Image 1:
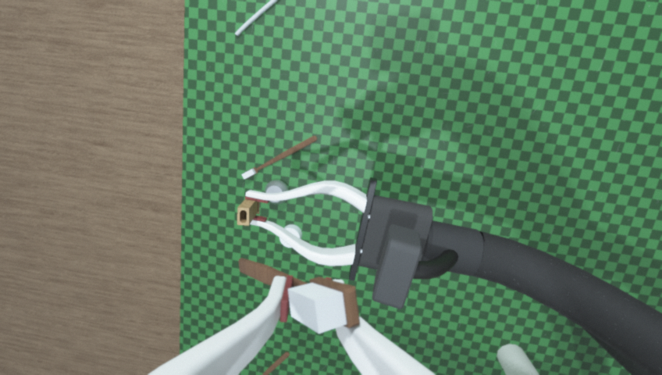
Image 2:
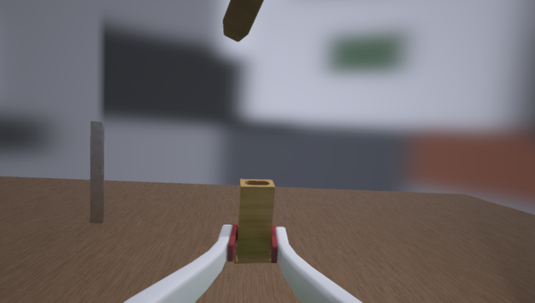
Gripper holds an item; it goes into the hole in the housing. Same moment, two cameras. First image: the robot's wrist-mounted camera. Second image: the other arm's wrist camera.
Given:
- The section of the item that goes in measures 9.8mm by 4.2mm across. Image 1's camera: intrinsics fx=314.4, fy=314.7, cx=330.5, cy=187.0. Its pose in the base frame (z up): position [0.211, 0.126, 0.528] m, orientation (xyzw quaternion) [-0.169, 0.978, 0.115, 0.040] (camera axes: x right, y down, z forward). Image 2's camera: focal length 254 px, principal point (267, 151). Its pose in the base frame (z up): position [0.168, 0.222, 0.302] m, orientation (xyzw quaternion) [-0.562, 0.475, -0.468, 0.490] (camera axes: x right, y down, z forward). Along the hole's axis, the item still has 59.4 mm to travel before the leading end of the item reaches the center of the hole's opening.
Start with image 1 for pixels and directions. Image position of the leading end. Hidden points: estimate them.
(240, 264)
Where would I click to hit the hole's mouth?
(243, 216)
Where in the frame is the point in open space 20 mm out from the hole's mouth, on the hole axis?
(236, 224)
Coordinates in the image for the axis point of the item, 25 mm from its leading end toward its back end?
(249, 268)
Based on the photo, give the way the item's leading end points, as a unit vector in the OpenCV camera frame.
[-0.47, 0.13, 0.87]
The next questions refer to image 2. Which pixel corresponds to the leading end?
(231, 37)
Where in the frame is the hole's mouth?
(257, 182)
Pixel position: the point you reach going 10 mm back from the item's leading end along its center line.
(243, 10)
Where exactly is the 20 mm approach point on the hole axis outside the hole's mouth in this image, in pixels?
(259, 140)
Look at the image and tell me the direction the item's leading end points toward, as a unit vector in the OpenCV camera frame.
[-0.47, 0.69, 0.54]
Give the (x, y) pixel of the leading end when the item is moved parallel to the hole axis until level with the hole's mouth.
(225, 193)
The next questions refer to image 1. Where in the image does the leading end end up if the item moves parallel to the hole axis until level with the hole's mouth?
(258, 232)
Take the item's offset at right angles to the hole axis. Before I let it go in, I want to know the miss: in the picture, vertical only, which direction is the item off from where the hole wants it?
Down
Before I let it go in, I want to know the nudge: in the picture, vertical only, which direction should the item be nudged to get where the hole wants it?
Up
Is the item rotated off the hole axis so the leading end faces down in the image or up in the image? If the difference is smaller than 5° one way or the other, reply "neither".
Down
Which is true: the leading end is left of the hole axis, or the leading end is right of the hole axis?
Right
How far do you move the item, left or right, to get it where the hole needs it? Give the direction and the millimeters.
12 mm left
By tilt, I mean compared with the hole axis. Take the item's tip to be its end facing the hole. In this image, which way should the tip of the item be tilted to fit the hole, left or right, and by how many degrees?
Right, 27 degrees
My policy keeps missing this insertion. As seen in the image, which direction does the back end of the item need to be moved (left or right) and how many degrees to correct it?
Left, 27 degrees
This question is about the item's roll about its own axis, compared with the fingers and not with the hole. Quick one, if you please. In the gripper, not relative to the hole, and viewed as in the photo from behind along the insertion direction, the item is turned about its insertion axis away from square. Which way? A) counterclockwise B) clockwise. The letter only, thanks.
A
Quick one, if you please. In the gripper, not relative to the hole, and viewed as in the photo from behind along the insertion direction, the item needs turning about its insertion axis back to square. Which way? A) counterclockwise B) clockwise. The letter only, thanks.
B
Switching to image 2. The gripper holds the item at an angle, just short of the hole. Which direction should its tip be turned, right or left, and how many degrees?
Right, 23 degrees
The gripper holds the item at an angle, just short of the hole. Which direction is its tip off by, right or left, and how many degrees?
Left, 23 degrees
